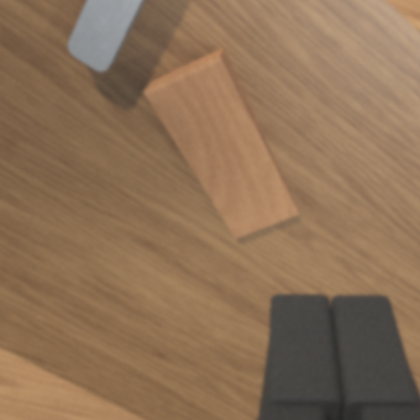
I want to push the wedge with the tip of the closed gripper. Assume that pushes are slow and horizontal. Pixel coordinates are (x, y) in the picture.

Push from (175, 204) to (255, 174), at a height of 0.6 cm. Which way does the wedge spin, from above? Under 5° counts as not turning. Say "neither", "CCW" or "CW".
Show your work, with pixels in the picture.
In the picture, it goes mostly right.
The center of mass is at (219, 134).
The push's line passes below the center of mass.
Pushing right, below the center of mass, turns it counterclockwise.
Answer: CCW
